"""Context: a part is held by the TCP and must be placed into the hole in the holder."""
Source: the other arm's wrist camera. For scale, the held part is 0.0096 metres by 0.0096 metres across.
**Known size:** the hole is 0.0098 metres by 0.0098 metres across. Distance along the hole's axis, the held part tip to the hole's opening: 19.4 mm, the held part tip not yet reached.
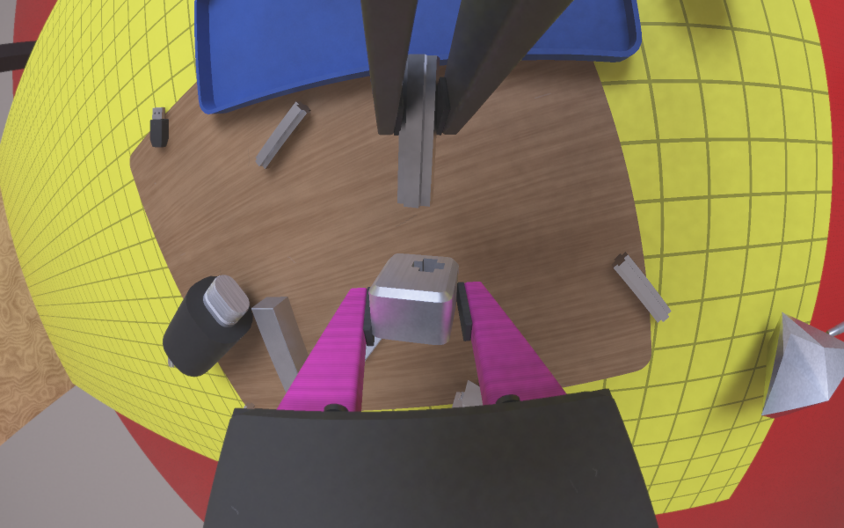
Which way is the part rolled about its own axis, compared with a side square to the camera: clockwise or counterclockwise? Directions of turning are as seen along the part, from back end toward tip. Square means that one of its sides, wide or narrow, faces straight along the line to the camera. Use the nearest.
clockwise
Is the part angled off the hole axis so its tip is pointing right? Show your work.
Tip at [415, 202]
30 mm back along its center line: [419, 98]
If it were straight, that would be at [415, 98]
The difference has a component of 4.0 px right
At about 3.68 px/mm, that's 4.0 / 3.68 = 1.1 mm
Its back end leans asin(1.1 / 30) = 2° that way, so its tip points left
Answer: no
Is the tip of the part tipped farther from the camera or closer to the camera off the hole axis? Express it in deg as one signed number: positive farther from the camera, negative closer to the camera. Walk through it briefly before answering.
If it were straight, the part would be seen about 76° from end-on
It's seen about 74° from end-on
Its back end leans 76 - 74 = 2° closer to the camera, so its tip points farther from the camera
Answer: 2
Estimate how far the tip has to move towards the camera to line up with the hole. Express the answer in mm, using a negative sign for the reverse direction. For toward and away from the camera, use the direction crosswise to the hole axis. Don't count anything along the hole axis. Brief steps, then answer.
Tip at [415, 202], hole at [428, 265]
Gap along the axis ≈ 19.4 mm
Pushed straight in, it lands at [415, 263]
Its miss has a component of 1.0 px farther from the camera
Scale that way ≈ 1.33 px/mm
Offset = 1.0 / 1.33 = 0.8 mm
Answer: 0.8
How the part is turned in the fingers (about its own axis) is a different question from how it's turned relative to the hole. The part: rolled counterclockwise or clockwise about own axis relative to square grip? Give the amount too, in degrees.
clockwise, 22 degrees
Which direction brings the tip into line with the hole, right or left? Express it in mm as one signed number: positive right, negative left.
4.1
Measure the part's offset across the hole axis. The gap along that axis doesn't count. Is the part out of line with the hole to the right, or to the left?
left
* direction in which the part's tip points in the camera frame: [-0.03, 0.89, 0.45]
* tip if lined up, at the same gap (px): [429, 203]
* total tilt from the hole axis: 3 degrees
